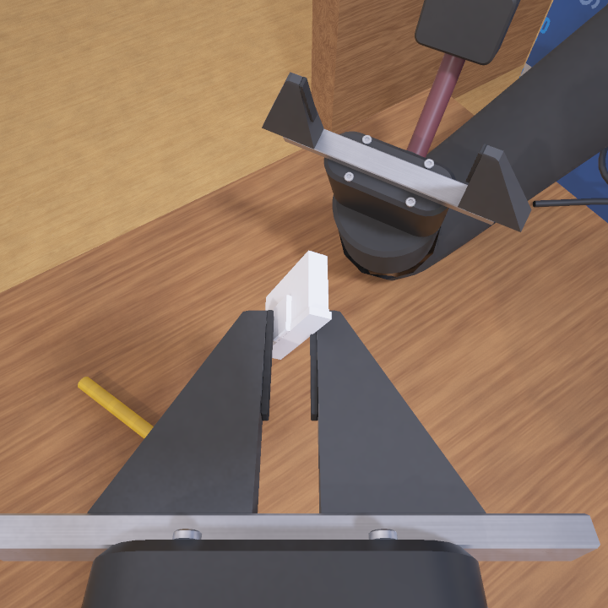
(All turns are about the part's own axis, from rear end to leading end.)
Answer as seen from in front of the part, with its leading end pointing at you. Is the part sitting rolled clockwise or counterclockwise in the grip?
counterclockwise
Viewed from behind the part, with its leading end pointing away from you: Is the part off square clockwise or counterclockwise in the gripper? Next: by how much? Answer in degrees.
clockwise, 28°
